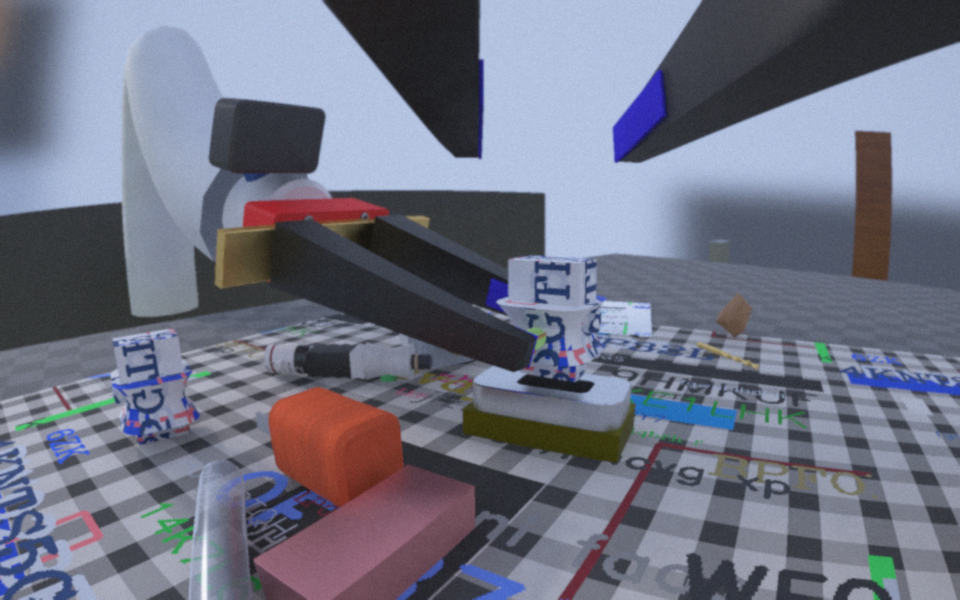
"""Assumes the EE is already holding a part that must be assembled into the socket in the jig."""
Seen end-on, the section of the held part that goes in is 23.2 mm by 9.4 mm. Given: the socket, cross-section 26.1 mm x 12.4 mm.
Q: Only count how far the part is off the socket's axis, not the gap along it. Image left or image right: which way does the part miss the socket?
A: Image left
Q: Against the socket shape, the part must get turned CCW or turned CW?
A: CCW
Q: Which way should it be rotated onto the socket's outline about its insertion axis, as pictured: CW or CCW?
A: CCW
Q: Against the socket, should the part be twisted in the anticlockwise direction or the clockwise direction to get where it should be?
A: anticlockwise
